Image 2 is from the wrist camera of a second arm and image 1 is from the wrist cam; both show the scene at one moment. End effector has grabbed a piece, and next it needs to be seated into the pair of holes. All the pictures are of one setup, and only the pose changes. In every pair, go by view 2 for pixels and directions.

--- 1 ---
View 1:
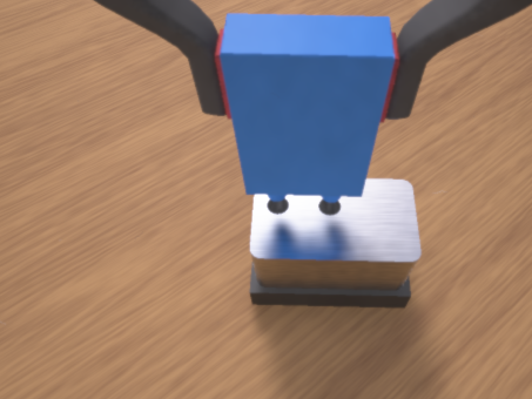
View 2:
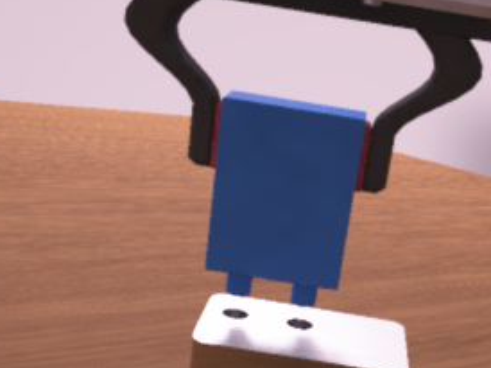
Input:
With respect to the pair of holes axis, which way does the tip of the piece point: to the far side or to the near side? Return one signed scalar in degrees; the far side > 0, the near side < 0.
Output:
0

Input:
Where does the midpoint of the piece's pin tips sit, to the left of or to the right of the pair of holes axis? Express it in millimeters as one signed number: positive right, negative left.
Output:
0.0

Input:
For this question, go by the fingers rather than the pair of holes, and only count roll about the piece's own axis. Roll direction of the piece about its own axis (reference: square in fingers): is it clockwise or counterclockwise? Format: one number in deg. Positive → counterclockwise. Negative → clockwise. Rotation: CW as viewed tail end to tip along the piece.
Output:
0

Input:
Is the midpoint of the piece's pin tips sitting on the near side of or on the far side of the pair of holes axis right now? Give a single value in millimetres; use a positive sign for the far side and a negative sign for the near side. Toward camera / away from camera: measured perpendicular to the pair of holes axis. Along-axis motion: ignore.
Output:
0.0
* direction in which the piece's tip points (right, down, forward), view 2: [-0.15, 0.92, 0.37]

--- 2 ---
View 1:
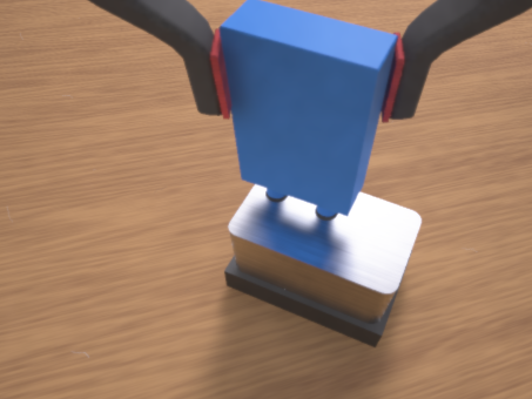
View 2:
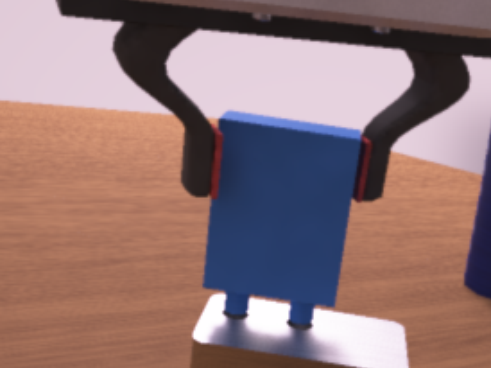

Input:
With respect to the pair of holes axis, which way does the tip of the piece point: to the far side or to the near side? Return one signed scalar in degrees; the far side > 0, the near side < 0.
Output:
0

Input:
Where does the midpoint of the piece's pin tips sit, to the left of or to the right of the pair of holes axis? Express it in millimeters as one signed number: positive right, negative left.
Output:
0.1

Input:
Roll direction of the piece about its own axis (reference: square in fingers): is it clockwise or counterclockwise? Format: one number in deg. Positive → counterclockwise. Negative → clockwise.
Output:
-22

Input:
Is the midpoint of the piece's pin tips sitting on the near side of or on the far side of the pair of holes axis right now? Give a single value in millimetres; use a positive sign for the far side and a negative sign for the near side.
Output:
-0.1
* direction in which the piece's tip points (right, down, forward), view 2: [-0.14, 0.92, 0.37]

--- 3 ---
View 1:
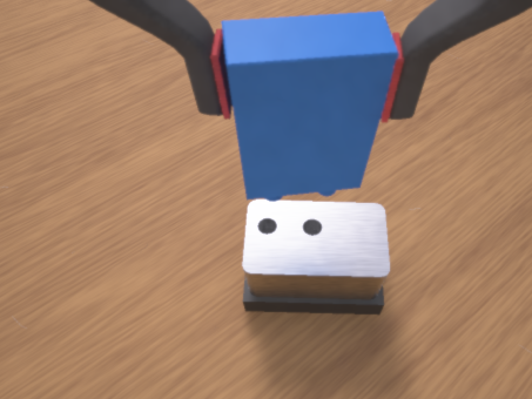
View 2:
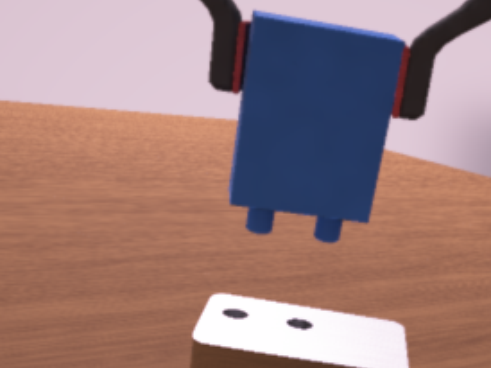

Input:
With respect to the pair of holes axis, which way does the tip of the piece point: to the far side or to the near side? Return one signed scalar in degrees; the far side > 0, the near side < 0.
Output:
2

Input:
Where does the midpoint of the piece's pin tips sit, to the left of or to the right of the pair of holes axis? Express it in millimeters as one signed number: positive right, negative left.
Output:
4.2

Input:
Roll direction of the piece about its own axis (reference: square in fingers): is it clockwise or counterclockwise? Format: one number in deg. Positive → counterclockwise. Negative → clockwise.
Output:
10

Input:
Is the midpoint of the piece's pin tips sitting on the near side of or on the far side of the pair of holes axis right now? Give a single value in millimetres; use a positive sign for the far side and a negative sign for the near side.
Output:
-3.8
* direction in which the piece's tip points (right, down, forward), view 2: [-0.17, 0.90, 0.39]

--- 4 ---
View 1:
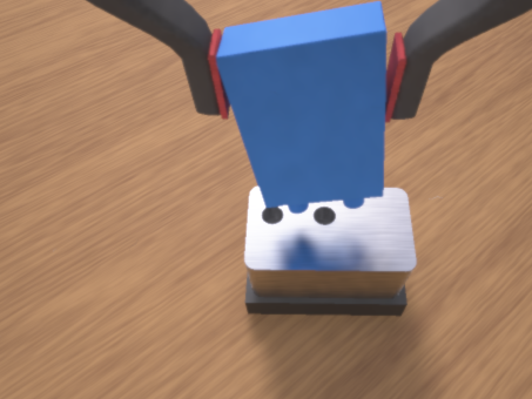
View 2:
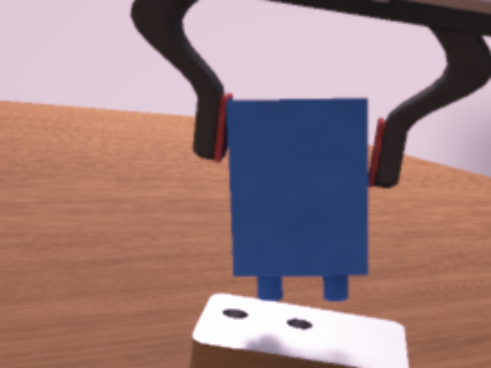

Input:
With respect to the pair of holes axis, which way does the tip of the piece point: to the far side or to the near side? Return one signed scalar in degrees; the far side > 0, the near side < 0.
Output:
-8

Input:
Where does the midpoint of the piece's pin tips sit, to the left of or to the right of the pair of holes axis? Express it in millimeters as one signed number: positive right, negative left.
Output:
10.5

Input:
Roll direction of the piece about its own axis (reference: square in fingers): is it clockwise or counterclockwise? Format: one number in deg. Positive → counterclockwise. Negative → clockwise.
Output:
-1

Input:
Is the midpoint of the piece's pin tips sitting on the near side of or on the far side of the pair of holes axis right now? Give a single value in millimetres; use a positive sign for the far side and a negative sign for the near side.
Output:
-2.0
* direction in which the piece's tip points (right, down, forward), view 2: [0.02, 0.97, 0.23]

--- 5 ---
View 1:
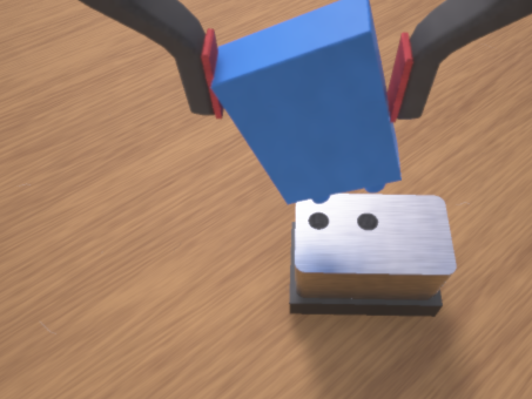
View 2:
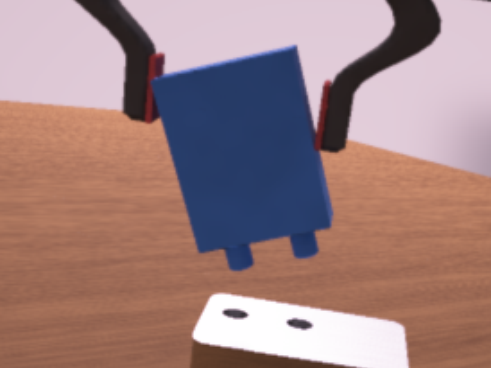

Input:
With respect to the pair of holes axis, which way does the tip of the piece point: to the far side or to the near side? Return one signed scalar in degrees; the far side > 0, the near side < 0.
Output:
-1

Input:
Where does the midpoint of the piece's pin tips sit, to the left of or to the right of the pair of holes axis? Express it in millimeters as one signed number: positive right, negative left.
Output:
-0.3

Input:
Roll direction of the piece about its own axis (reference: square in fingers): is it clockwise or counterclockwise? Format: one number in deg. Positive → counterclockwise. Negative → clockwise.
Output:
0

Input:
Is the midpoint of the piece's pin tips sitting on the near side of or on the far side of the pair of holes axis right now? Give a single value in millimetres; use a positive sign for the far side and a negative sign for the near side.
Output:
0.3
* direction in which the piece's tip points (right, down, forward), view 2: [0.21, 0.91, 0.35]
